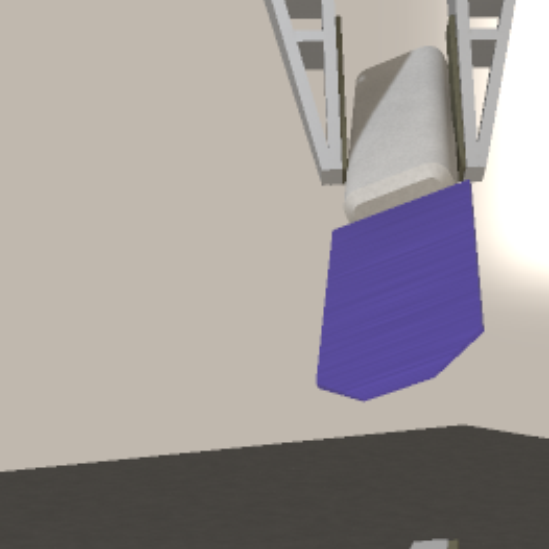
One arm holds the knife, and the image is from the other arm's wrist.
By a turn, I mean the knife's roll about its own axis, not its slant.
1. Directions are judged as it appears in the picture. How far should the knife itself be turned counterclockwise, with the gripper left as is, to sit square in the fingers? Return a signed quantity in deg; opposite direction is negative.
-24
